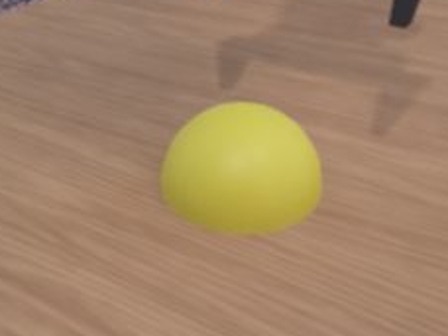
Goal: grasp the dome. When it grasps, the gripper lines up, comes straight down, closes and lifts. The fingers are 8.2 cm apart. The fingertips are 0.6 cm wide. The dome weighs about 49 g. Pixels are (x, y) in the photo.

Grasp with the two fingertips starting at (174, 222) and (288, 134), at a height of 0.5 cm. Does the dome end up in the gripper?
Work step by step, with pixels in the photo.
Way in: clear.
The fingers overlap it by 2.9 cm from their tips.
Width at the pads: 6.6 cm
Once gripped, the pads press on it about 15° from head-on.
Weight: about 49 g
Center of mass: (241, 157), 0.1 cm horizontally from the middle of where it's gripped
The pads can hold that.
Answer: Yes
